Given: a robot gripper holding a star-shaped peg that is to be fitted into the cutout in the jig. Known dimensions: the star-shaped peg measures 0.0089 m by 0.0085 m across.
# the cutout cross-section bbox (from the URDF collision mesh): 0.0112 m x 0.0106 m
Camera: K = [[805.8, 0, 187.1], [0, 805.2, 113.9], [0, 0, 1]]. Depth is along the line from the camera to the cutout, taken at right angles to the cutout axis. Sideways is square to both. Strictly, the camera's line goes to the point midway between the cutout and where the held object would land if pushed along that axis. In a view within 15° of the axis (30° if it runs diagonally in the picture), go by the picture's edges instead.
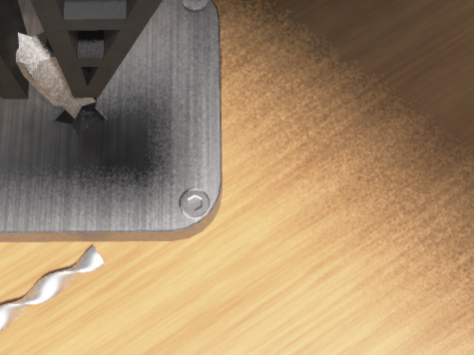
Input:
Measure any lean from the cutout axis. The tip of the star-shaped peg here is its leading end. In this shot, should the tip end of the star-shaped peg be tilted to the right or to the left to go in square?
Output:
It should be tilted to the left.
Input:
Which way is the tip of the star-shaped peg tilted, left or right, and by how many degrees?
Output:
Right, 7 degrees
